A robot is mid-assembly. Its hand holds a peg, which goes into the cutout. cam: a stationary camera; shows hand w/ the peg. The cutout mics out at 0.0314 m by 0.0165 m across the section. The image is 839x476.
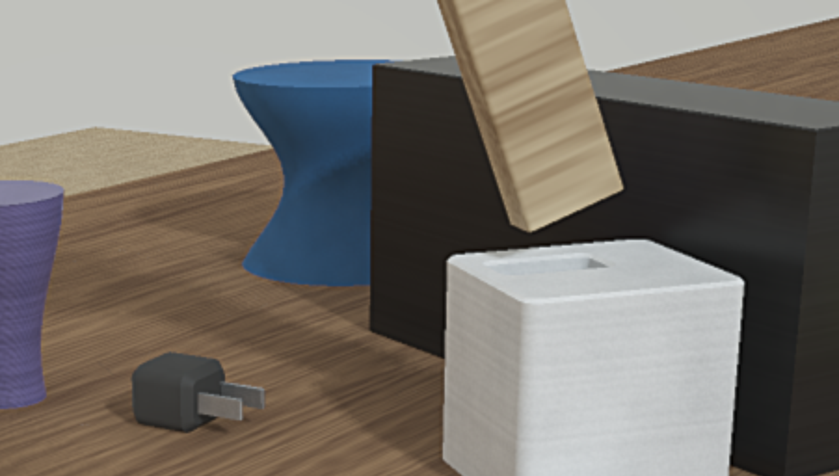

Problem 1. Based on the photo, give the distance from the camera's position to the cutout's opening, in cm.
48.7 cm

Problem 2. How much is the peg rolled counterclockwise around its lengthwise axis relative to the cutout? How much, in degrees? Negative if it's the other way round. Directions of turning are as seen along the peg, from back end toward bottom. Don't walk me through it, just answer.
-1.6

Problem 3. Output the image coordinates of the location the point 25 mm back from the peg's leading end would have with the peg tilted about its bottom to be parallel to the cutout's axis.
x=570, y=113

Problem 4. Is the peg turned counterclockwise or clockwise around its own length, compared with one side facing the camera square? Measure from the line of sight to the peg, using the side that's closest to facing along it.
Counterclockwise

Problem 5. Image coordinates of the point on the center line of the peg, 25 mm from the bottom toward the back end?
x=539, y=121

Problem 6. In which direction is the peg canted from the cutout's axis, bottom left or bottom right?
Right

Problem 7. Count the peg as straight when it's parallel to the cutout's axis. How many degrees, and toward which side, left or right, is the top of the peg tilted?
18.9 degrees, left

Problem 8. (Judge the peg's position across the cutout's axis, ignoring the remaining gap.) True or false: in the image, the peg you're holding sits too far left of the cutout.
False

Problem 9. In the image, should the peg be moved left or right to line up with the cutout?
Left

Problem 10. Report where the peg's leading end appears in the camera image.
x=566, y=205

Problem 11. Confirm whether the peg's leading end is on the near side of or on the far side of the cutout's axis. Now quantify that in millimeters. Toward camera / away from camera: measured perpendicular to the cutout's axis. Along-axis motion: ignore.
Unclear from this view: probably between 1 mm to the far side and 11 mm to the far side. A closer look or another angle would help.

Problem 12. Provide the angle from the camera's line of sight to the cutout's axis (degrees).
76.9

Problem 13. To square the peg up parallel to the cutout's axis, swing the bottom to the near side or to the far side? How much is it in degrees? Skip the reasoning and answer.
8.0° to the near side

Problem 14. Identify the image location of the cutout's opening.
x=548, y=263

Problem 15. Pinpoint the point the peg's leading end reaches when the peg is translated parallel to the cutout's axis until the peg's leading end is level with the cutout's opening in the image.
x=564, y=259
